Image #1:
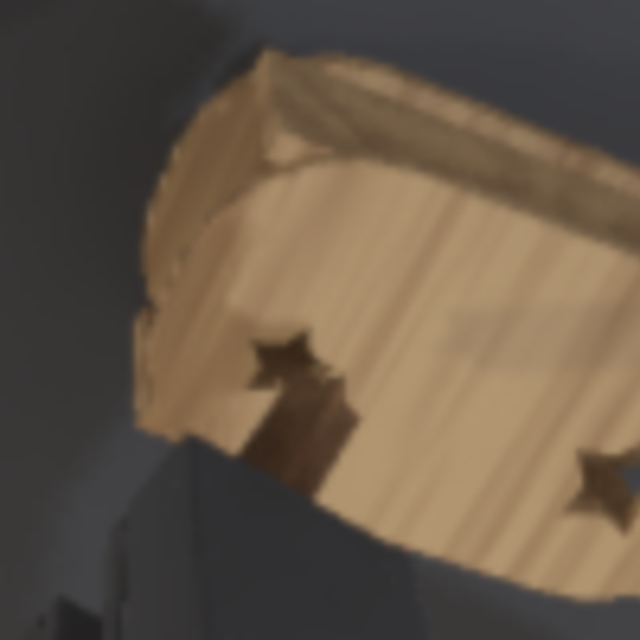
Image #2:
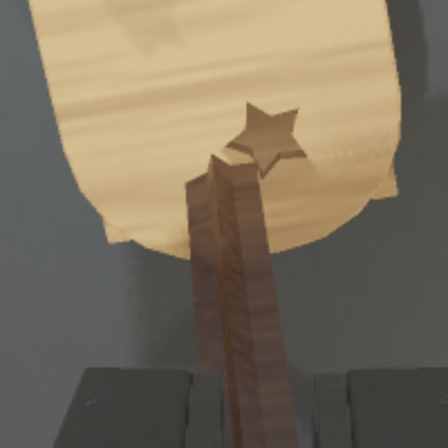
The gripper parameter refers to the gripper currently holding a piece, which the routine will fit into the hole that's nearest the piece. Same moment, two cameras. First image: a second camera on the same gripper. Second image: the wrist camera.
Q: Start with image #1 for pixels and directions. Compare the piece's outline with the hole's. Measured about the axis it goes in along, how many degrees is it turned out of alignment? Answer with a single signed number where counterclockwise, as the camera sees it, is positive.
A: -10.5 degrees
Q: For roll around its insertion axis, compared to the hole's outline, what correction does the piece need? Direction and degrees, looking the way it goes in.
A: Counterclockwise 10.5°
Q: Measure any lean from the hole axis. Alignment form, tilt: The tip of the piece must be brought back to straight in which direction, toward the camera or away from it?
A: The tip must be brought back 9.9° toward the camera.
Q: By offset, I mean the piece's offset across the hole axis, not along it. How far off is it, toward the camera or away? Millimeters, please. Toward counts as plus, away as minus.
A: +3.5 mm
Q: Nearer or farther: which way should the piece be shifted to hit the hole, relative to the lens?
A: Farther
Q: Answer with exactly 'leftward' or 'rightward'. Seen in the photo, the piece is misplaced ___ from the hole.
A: rightward
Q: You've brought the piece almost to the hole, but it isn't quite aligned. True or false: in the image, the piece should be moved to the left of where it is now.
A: True
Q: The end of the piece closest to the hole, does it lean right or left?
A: It leans right.
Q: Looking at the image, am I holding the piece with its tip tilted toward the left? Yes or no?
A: No
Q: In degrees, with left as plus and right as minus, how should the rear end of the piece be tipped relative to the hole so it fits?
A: -19.5°
